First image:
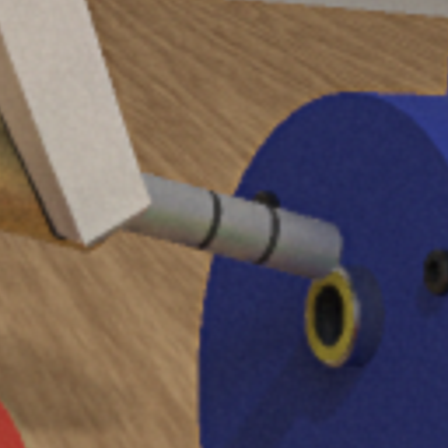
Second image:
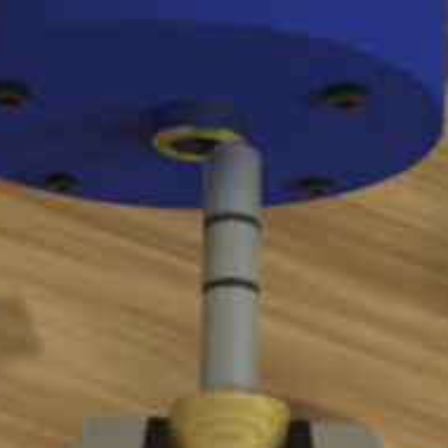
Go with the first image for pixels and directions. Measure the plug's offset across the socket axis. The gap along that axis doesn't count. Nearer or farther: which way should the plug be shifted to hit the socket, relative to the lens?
Farther
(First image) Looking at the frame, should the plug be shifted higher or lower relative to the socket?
Lower
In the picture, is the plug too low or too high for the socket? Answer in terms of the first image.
It's too high in the picture.
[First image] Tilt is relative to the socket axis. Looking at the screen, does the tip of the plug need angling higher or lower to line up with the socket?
Higher
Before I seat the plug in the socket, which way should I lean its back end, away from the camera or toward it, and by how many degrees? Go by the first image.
Away from the camera, by 3 degrees.
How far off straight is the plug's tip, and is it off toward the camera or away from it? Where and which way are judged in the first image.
3°, away from the camera
